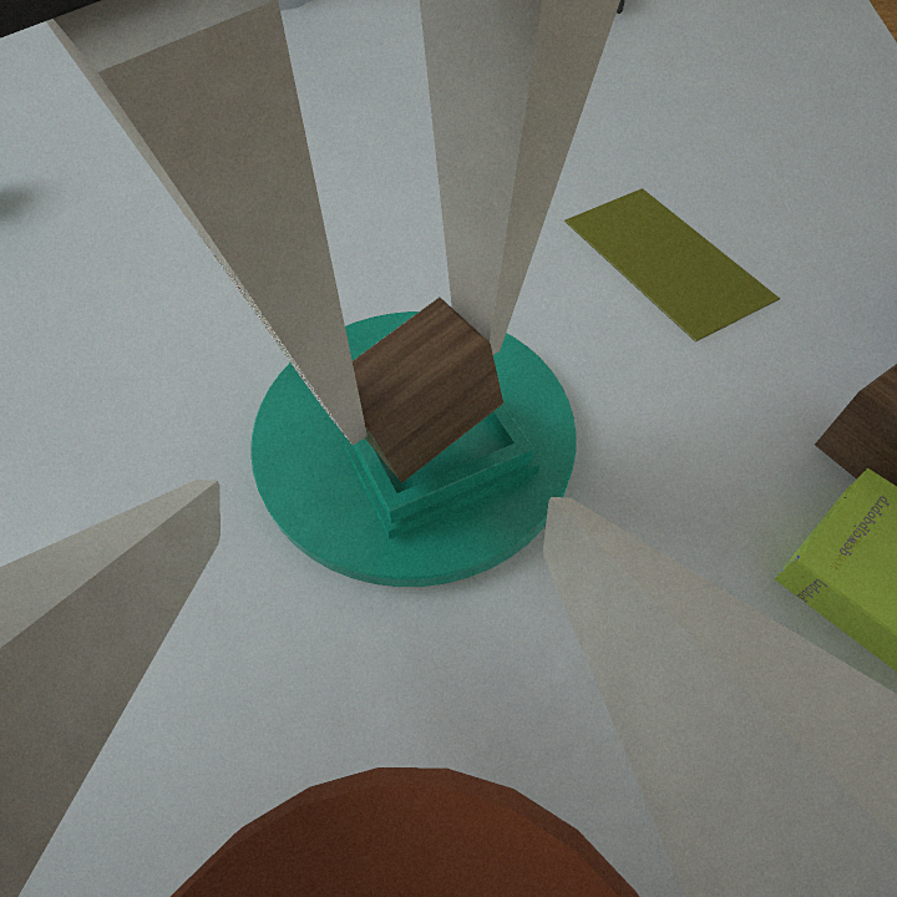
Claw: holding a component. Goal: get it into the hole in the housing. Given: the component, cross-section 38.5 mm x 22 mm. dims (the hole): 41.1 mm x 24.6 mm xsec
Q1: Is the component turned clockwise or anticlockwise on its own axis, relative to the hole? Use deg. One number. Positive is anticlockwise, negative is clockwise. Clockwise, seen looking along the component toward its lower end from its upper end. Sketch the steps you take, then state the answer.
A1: Across its lower end, its midline runs from [384, 457] to [478, 384]
Matched to the hole, that would run from [379, 449] to [484, 391]
So it's rolled about 10° anticlockwise
=> 10
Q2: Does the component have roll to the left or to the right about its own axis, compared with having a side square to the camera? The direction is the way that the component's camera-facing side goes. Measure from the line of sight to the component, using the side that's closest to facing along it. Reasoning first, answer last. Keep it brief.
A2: Across its lower end, its midline runs from [384, 457] to [478, 384]
Square to the camera, that would run from [376, 444] to [487, 396]
So it's rolled about 17° to the right
=> Right
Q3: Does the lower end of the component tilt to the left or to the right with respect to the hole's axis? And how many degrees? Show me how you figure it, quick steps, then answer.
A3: Lower end at [432, 420]
30 mm back along its center line: [408, 364]
If it were straight, that would be at [428, 353]
The difference has a component of 21.0 px to the left
At about 3.8 px/mm, that's 21.0 / 3.8 = 5.5 mm
Its upper end leans asin(5.5 / 30) = 11° that way, so its lower end points to the right
=> Right, 11 deg
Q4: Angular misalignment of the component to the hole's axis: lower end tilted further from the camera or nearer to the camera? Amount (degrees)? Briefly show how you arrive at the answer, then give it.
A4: Lower end at [432, 420]
30 mm back along its center line: [408, 364]
If it were straight, that would be at [428, 353]
The difference has a component of 8.1 px nearer to the camera
At about 2.87 px/mm, that's 8.1 / 2.87 = 2.8 mm
Its upper end leans asin(2.8 / 30) = 5° that way, so its lower end points further from the camera
=> Further, 5 deg
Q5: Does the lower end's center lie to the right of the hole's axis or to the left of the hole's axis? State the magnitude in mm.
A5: Left, 2.1 mm
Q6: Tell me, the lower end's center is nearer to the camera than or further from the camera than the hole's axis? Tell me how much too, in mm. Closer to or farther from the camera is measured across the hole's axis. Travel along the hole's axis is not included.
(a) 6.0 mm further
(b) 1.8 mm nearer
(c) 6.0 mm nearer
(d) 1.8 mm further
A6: b
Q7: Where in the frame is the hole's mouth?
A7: [439, 438]
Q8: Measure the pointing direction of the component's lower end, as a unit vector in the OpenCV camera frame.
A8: [0.19, 0.45, 0.87]
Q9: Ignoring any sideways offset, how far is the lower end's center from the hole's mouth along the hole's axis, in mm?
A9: 12.5 mm
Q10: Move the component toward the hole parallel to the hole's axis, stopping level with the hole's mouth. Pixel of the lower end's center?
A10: [433, 443]
